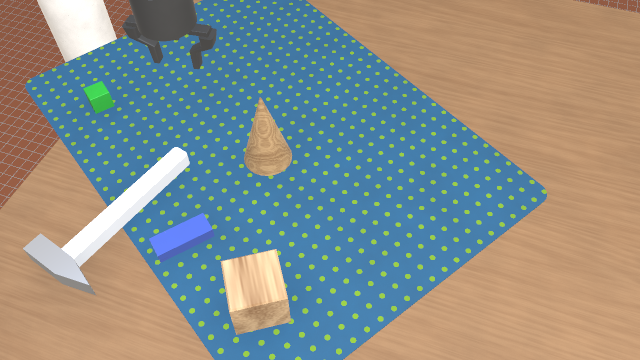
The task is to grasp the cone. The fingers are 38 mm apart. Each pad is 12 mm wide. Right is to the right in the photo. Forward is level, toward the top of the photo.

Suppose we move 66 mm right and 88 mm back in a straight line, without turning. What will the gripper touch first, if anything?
The cone
